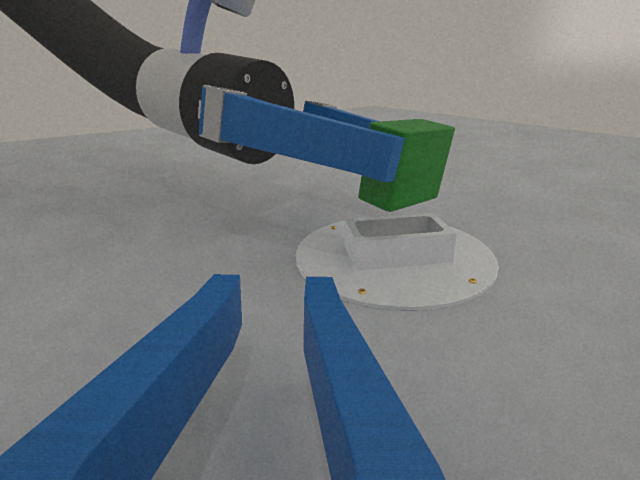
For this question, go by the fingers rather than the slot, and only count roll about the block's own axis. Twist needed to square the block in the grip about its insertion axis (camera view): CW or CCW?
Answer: CCW

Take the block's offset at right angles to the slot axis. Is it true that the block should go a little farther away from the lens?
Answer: Yes

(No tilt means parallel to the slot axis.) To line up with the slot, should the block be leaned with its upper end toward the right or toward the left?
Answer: Its upper end should be leaned toward the left.

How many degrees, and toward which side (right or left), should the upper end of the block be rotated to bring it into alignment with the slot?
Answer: 8.0° to the left

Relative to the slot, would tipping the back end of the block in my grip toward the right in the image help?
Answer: No

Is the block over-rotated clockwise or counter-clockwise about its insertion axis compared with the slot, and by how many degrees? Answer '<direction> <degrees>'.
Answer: counter-clockwise 34.9

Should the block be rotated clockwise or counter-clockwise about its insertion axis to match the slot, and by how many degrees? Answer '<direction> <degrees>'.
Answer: clockwise 34.9

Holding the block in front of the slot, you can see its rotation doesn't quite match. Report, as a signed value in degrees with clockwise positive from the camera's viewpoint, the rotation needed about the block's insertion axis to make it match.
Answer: +34.9 degrees
